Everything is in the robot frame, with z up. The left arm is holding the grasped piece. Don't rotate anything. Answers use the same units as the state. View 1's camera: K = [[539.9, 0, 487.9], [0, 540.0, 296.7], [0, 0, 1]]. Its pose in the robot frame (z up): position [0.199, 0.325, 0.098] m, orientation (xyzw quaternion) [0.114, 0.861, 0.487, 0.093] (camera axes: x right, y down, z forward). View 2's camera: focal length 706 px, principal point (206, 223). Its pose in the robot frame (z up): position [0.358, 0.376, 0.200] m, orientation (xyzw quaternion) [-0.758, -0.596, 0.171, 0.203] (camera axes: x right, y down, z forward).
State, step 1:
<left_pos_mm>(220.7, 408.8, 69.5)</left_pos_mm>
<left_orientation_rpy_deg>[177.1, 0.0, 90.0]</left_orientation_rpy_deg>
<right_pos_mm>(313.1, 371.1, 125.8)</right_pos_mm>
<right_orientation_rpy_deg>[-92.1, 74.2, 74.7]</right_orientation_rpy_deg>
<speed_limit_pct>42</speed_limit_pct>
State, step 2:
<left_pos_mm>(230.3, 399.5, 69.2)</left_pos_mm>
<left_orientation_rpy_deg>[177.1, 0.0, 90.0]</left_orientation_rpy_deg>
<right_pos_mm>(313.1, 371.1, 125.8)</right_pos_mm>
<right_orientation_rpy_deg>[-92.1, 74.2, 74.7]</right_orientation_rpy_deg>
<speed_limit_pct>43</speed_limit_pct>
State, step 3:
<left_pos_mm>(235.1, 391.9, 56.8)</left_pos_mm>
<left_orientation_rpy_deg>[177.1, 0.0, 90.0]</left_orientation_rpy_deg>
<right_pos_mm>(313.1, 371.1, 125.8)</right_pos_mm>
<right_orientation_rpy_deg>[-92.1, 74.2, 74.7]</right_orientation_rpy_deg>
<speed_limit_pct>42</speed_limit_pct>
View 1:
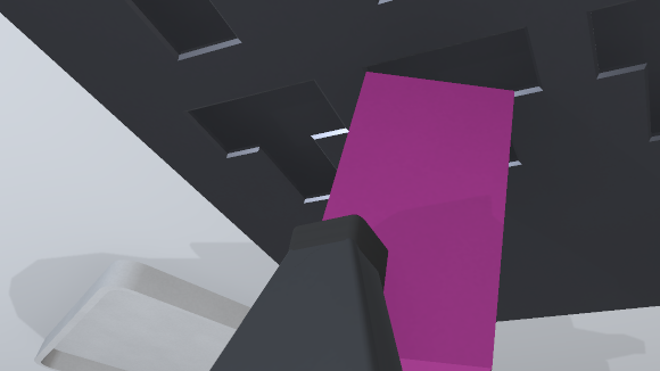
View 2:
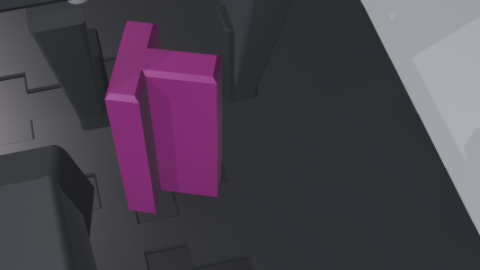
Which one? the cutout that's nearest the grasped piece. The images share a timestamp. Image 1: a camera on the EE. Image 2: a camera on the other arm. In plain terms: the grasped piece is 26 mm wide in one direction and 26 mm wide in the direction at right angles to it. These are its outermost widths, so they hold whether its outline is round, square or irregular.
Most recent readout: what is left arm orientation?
[177.1, 0.0, 90.0]
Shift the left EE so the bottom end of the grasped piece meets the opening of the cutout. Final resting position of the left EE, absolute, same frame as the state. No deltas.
(229.7, 392.2, 53.2)
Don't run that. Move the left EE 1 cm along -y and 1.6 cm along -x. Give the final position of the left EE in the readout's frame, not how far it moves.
(219.1, 381.9, 56.8)
